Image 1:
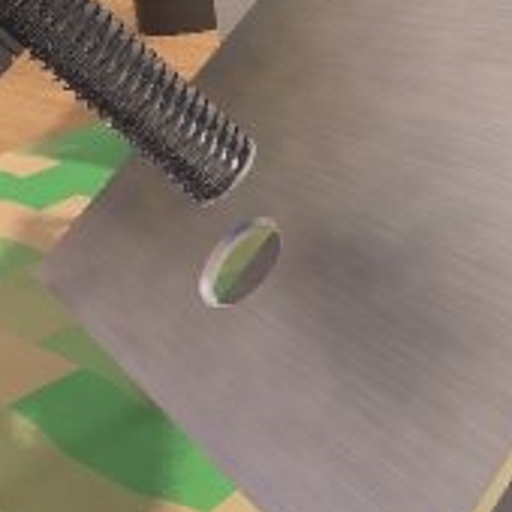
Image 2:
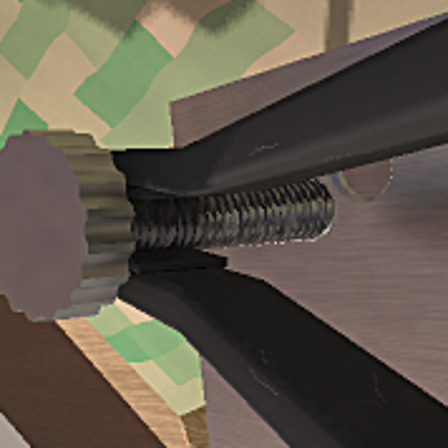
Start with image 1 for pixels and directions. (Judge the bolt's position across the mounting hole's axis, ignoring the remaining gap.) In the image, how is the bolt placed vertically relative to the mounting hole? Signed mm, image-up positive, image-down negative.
+8 mm

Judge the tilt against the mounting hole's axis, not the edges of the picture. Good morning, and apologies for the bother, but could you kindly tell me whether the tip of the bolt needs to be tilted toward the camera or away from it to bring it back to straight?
Away

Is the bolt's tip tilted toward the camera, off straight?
Yes.

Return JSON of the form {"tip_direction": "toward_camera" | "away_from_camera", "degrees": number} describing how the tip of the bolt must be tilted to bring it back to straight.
{"tip_direction": "away_from_camera", "degrees": 9}
